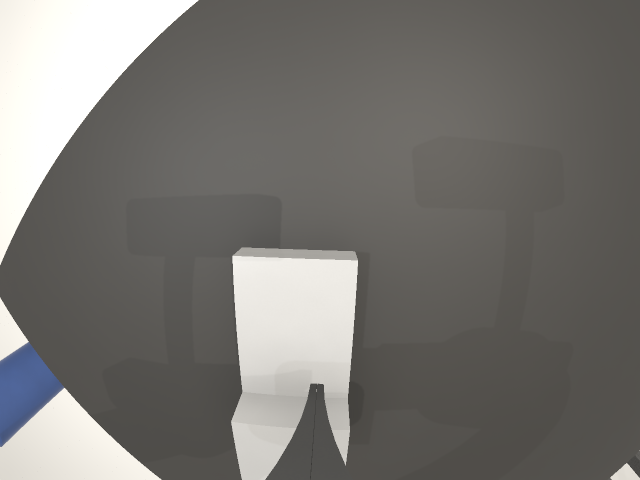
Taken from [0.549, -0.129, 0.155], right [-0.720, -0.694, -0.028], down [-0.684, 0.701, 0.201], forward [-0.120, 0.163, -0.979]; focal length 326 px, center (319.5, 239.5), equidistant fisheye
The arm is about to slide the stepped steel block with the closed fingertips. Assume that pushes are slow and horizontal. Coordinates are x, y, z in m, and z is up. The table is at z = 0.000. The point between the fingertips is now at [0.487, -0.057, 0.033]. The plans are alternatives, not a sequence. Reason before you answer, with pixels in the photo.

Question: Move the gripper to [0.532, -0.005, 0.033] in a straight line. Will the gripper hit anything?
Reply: Path of the gripper's tip: [316, 389] to [180, 386]
Height above the table: 0.033 m to 0.033 m
Nothing is in the way.
Answer: No.

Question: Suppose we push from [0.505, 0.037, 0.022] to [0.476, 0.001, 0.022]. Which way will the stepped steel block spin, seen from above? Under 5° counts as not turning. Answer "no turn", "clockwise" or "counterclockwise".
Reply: Center of mass: [294, 395]
Path: [189, 437] to [260, 440]
Looking along the push, its line passes 0.029 m right of the center of mass.
Pushing on the right turns it counterclockwise.
Answer: counterclockwise

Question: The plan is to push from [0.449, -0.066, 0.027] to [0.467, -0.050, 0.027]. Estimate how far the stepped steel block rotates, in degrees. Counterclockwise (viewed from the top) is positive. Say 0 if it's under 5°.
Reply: Center of mass: [294, 395]
Path: [383, 411] to [336, 411]
The line of the push goes through the center of mass.
That leaves almost no lever to turn it.
Answer: 0

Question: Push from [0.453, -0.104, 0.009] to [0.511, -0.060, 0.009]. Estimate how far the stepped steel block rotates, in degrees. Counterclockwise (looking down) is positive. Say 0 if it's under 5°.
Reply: Center of mass: [294, 395]
Path: [427, 342] to [287, 328]
Looking along the push, its line passes 0.036 m right of the center of mass.
Pushing on the right turns it counterclockwise.
Answer: 28

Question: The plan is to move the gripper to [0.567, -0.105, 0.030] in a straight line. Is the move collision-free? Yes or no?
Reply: Path of the gripper's tip: [316, 389] to [254, 187]
Height above the table: 0.033 m to 0.030 m
Nothing is in the way.
Answer: Yes
